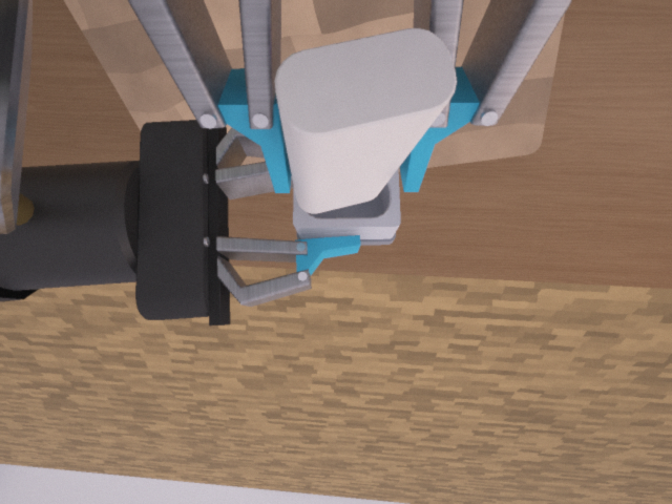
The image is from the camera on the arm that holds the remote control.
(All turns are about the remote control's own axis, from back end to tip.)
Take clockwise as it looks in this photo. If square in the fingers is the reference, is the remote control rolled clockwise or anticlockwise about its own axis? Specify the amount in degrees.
14.0 deg anticlockwise
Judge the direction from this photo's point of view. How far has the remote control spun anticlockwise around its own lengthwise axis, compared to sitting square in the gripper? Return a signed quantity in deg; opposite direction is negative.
14.0
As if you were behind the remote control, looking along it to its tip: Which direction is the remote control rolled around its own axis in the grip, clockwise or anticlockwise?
Anticlockwise
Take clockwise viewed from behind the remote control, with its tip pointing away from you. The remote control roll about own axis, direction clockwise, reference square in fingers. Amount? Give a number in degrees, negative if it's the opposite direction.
-14.0
